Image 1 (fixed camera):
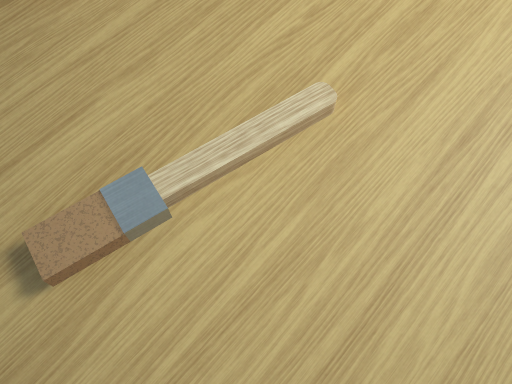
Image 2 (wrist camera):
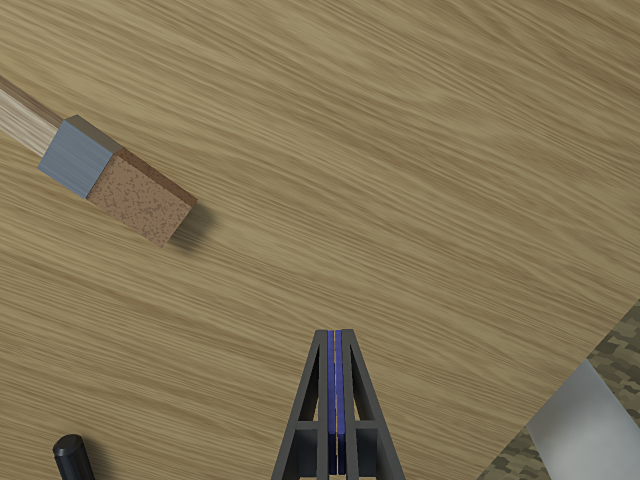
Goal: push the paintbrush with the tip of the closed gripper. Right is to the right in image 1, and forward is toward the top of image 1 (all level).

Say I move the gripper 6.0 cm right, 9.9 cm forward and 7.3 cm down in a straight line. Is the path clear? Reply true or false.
true
